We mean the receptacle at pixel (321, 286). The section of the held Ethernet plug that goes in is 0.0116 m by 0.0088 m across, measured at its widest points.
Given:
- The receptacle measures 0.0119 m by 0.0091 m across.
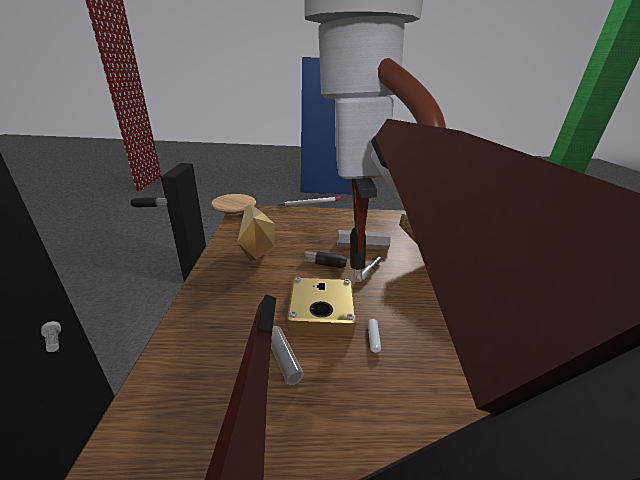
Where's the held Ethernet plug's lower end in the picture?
x=357, y=278
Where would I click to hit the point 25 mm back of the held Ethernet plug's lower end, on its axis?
x=357, y=256
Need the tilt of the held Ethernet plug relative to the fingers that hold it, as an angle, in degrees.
0°
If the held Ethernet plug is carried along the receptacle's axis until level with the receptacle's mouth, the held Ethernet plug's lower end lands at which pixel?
x=355, y=294
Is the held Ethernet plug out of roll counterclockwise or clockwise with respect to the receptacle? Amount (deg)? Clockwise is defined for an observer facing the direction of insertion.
Hard to tell from this view: probably between 13° clockwise and 20° counterclockwise. A closer look or another angle would help.
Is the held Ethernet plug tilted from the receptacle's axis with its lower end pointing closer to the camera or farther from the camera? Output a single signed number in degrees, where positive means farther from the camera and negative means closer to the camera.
-2
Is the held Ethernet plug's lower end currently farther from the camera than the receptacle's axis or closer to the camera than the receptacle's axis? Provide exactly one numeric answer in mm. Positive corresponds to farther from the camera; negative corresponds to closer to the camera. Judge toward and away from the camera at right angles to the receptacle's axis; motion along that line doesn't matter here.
-8
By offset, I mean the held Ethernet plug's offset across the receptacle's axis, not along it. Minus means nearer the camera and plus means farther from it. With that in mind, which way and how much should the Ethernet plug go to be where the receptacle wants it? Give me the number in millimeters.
+8 mm
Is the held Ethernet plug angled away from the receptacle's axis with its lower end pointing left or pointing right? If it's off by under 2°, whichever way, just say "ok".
Right
